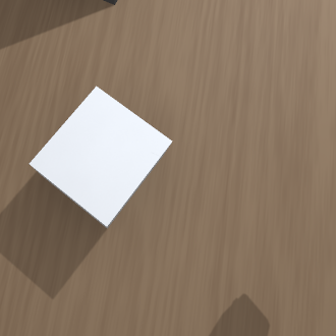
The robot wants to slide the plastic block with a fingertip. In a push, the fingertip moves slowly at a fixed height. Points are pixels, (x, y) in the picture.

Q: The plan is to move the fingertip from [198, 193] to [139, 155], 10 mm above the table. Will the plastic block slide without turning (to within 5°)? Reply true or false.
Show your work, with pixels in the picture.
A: In the picture, it goes mostly left.
The center of mass is at [102, 159].
The push's line passes above the center of mass.
Pushing left, above the center of mass, turns it counterclockwise.
Answer: false
